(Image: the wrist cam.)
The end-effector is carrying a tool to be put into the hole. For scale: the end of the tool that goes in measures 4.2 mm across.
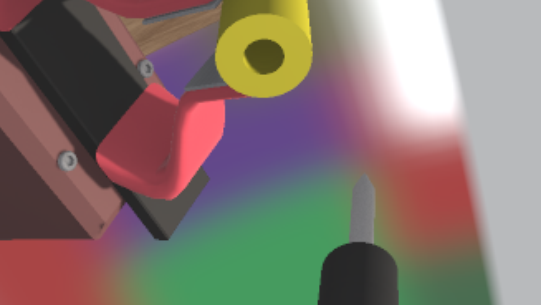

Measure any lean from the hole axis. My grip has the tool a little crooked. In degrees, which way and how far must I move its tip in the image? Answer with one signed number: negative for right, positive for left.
6.7°
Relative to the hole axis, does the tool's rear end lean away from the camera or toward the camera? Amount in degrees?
Toward, 6.4 degrees
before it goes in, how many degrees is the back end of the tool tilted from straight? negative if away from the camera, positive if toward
+6.4°
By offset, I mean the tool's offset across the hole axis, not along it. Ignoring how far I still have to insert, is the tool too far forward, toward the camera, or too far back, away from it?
It's too far back.
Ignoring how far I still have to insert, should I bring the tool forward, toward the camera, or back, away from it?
I should bring it forward.
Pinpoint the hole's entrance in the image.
(263, 56)
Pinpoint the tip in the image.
(364, 174)
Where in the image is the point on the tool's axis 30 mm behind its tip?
(359, 266)
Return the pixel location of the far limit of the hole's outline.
(266, 74)
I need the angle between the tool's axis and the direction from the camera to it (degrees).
29.9 degrees
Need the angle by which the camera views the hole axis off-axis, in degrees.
26.9 degrees
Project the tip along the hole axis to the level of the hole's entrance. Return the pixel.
(363, 167)
